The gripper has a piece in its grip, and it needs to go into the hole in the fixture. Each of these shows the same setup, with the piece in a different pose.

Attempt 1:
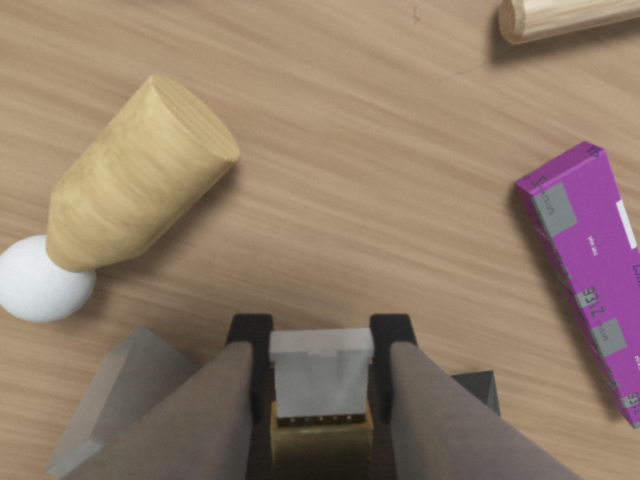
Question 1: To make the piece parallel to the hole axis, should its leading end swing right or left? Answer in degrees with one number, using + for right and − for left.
0

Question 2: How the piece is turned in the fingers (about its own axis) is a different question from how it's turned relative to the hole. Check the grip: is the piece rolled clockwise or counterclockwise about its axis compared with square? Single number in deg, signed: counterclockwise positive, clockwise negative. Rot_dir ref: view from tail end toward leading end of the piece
+4

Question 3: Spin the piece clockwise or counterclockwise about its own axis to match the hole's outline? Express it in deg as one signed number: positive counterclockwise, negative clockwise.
0

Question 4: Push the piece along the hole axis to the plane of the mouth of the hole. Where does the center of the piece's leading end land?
(320, 413)

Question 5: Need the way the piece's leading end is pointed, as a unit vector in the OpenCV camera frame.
[-0.01, 0.89, 0.45]

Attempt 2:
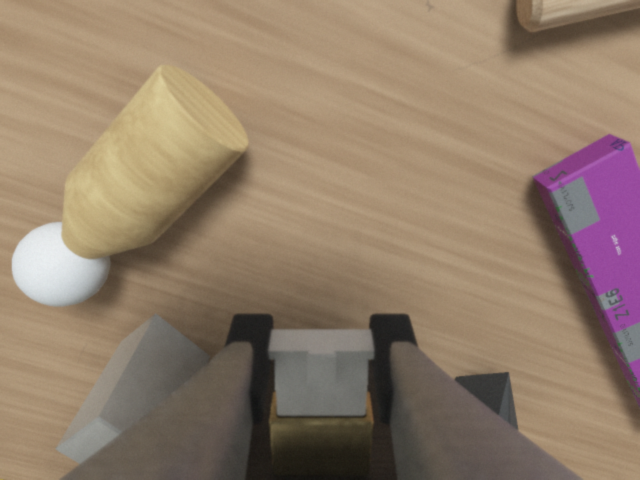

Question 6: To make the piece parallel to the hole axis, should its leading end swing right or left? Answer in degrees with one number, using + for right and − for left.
0

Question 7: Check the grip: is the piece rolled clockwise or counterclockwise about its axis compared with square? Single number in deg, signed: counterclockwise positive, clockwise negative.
0

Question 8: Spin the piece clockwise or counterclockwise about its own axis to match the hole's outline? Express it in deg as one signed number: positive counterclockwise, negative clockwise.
0

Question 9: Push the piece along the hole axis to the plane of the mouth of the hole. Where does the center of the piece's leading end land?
(321, 405)

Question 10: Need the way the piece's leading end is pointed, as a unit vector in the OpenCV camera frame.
[0.00, 0.89, 0.45]

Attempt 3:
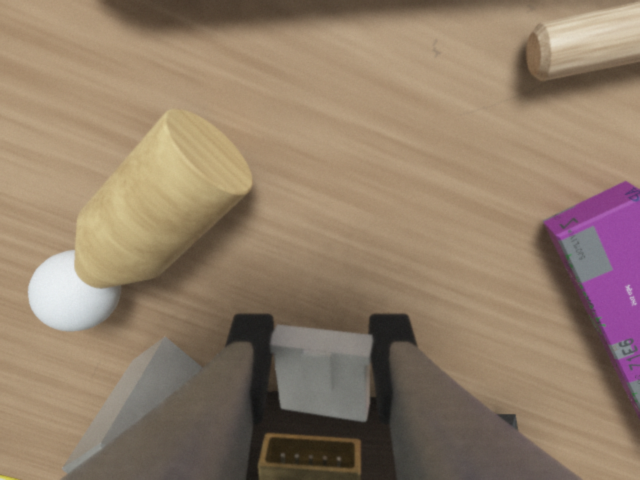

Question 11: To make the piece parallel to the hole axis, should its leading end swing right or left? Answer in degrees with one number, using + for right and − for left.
-3

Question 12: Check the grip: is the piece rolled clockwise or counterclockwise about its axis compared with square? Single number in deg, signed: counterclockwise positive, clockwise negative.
-13

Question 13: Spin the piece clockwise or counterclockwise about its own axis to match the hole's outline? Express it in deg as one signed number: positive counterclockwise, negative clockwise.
+9

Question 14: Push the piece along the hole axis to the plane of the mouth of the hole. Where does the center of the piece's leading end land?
(325, 436)

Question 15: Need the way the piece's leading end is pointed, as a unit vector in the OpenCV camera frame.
[0.05, 0.89, 0.45]

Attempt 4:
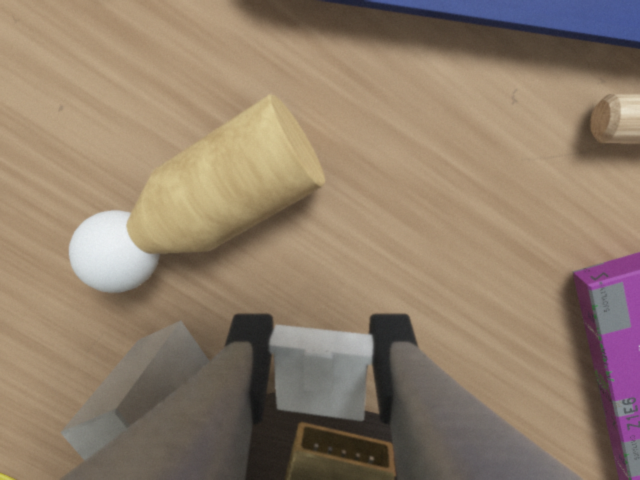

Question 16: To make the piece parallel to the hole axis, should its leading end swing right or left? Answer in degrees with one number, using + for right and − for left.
-10

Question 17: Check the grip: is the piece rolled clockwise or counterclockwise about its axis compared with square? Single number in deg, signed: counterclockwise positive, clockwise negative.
-9

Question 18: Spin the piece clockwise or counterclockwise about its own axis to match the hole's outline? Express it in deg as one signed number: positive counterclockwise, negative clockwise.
+4

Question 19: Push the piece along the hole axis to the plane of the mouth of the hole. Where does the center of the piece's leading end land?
(314, 430)

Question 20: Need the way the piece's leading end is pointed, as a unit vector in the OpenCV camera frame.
[0.00, 0.89, 0.45]

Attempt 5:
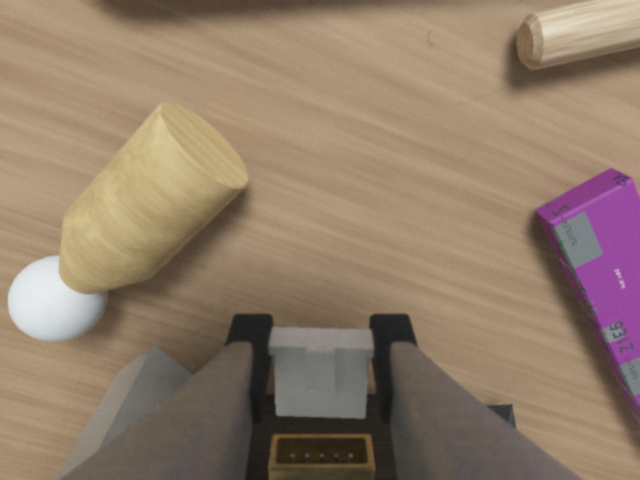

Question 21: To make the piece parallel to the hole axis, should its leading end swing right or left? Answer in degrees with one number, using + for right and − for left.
0

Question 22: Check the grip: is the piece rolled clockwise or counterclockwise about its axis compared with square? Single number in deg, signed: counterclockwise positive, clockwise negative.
-2

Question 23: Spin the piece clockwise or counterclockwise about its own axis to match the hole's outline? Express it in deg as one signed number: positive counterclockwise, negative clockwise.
+2

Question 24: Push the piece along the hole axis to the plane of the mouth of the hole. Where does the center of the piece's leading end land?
(321, 432)

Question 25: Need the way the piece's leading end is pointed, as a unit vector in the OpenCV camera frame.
[0.00, 0.92, 0.39]

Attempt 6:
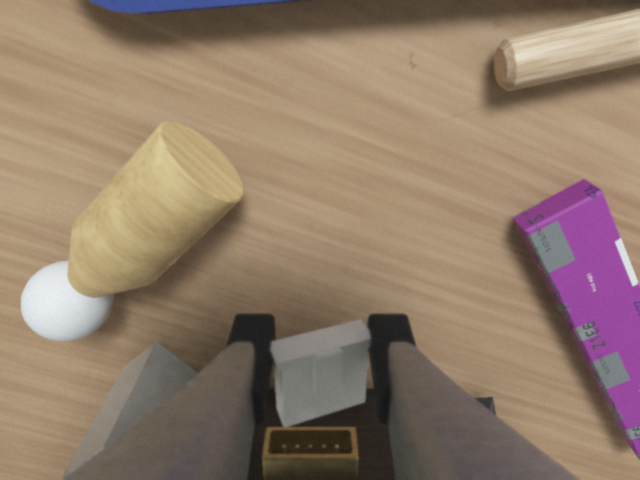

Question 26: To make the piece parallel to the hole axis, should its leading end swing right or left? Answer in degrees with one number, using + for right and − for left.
0

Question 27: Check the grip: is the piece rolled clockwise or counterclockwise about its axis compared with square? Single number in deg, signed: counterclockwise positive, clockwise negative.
+21

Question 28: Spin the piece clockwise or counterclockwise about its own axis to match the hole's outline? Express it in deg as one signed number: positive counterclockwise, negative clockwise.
-21

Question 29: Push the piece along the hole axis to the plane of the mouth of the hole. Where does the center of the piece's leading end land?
(321, 446)

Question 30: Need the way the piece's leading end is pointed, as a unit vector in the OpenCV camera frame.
[0.00, 0.89, 0.46]

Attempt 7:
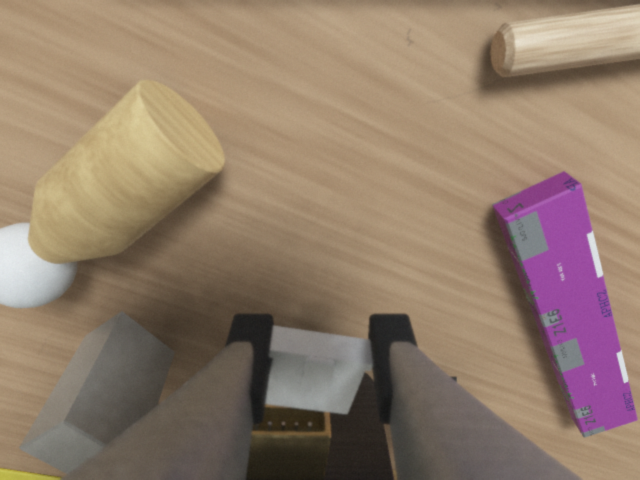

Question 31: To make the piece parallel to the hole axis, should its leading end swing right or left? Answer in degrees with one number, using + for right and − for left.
+6

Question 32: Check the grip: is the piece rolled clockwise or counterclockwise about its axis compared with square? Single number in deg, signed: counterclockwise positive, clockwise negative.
-1

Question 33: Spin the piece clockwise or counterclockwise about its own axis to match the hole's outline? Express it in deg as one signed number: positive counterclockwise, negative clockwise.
+3

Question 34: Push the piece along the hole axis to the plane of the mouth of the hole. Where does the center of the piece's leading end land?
(303, 422)

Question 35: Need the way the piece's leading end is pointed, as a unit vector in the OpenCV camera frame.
[-0.19, 0.80, 0.57]

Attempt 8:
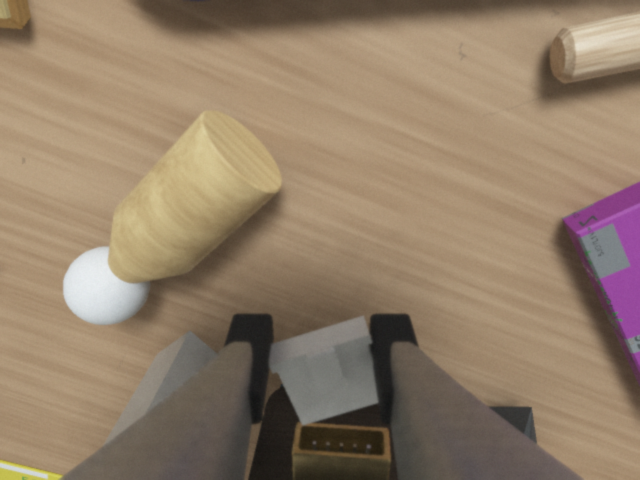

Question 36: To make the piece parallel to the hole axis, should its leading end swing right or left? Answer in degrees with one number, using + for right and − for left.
-17

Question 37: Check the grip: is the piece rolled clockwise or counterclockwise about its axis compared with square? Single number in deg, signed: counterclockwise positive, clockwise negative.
+5

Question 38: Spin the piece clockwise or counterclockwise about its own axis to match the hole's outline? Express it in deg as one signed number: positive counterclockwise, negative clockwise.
-10

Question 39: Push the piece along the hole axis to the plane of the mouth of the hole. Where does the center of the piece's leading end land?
(341, 439)

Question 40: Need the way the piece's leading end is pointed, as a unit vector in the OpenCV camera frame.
[0.29, 0.86, 0.42]
